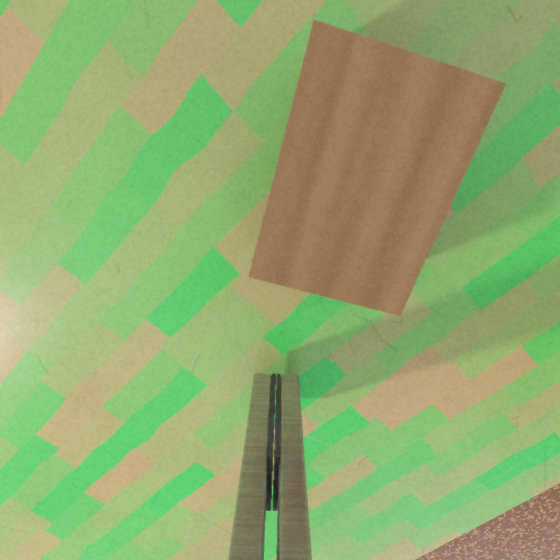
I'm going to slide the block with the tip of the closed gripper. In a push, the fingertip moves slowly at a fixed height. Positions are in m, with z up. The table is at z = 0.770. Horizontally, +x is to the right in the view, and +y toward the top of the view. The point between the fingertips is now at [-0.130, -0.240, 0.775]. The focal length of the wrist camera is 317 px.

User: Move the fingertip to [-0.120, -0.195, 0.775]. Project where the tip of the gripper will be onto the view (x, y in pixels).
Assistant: [316, 251]

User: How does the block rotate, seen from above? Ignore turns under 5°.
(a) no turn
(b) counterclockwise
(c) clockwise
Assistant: a
